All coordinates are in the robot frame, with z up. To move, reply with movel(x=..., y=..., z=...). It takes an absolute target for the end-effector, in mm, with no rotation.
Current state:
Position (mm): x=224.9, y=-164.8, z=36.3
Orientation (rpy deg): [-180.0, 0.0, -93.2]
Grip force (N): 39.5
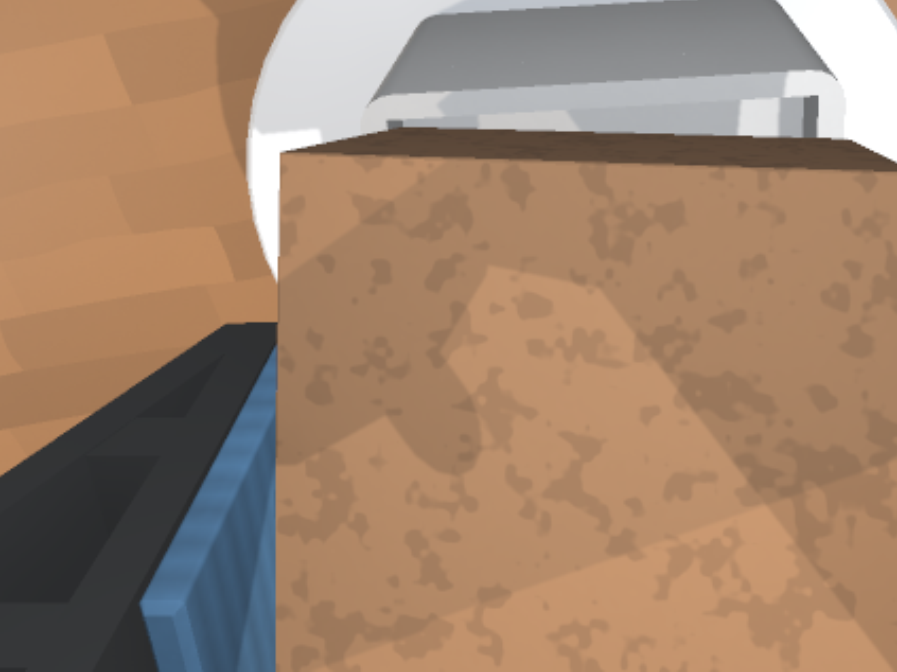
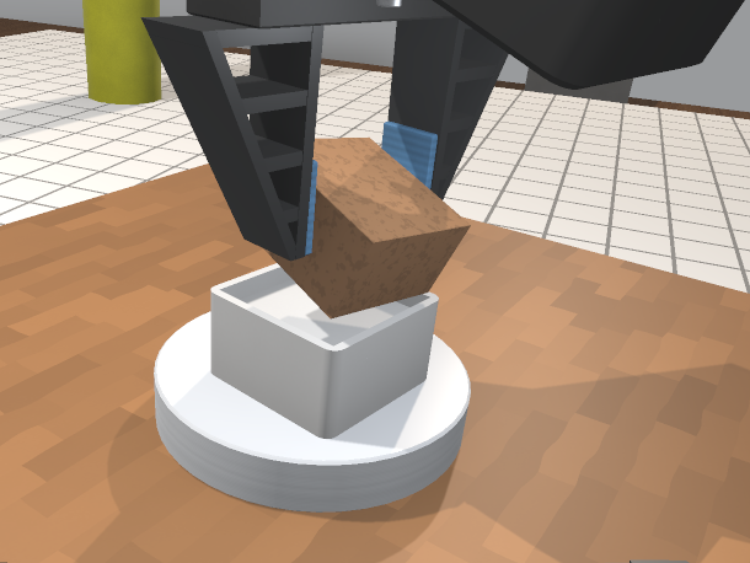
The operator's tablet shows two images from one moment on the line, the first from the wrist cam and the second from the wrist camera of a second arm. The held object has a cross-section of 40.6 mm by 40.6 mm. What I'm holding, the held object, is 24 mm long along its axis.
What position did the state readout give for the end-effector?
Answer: x=224.9, y=-164.8, z=36.3

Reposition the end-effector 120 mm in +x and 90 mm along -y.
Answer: movel(x=344.9, y=-254.8, z=36.3)

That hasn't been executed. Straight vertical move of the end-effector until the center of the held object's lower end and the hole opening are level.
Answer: movel(x=224.9, y=-164.8, z=24.7)
